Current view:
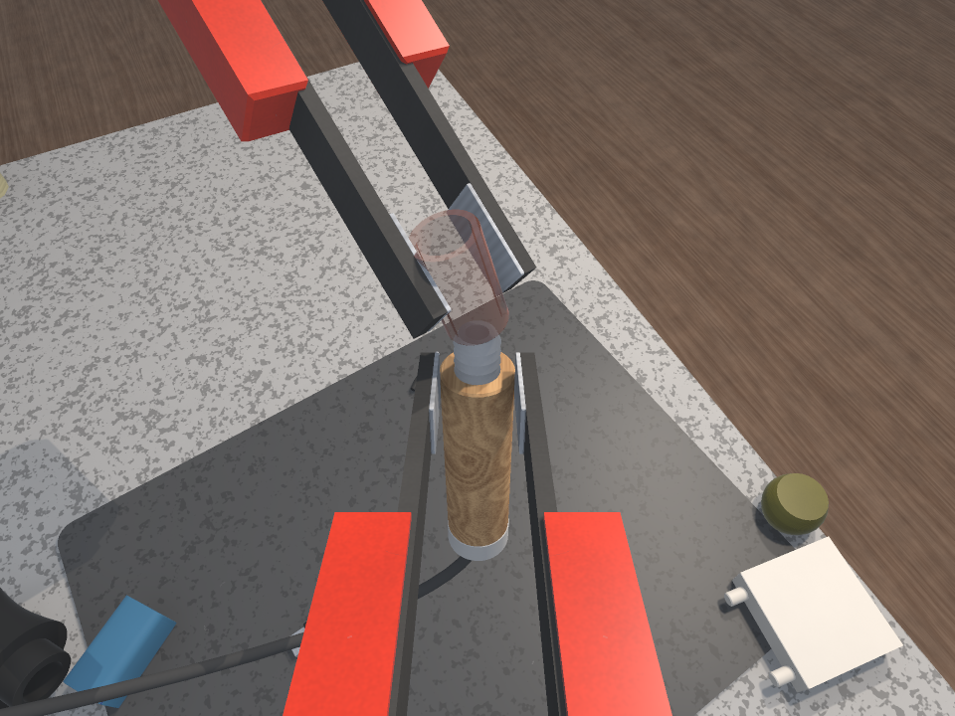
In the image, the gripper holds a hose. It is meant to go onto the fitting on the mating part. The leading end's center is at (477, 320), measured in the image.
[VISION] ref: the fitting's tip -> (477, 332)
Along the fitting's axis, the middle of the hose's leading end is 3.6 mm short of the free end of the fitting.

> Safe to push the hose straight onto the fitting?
Not yet. Tilt the hose's rear end 14° right and 10° away from the camera, pivoting on its leading end. Then push it straight on.

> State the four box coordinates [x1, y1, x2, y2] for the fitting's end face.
[458, 320, 496, 344]

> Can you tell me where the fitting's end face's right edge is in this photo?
(496, 332)

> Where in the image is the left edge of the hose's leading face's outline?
(445, 326)

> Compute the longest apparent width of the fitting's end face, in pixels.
38 px

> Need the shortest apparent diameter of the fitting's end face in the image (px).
24 px

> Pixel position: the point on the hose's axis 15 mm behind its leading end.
(460, 278)

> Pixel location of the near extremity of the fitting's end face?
(477, 344)

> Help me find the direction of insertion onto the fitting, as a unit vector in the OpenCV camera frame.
[0.00, 0.76, 0.66]

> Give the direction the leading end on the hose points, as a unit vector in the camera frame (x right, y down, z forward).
[0.25, 0.60, 0.76]

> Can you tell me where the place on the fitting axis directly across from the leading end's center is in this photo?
(477, 320)
